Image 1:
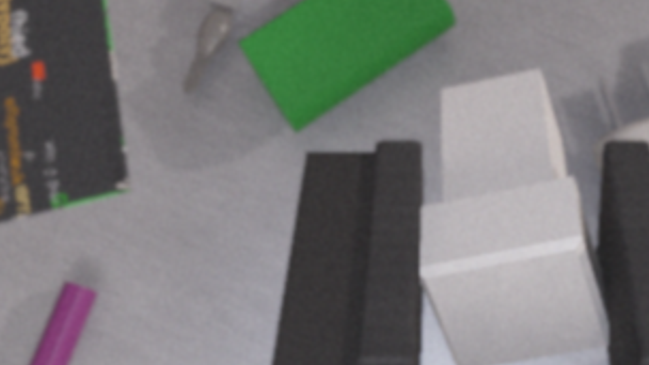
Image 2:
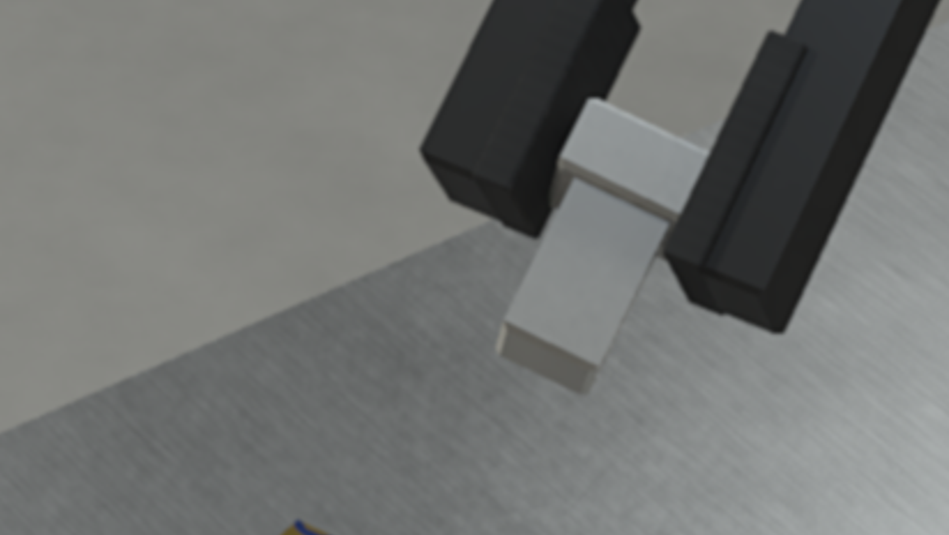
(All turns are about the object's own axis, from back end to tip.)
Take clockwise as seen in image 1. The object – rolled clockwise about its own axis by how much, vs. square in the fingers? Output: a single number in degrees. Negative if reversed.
-15
